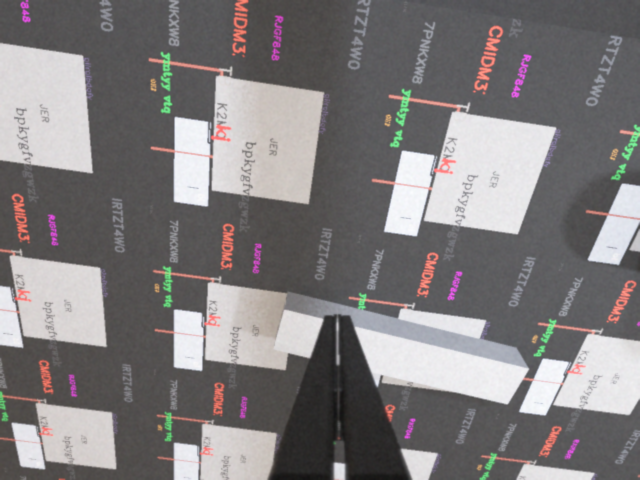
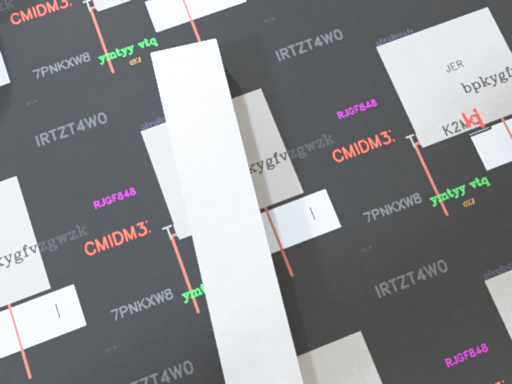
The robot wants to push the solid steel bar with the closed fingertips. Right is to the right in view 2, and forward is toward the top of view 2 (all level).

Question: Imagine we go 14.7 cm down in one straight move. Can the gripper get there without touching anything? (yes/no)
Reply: yes
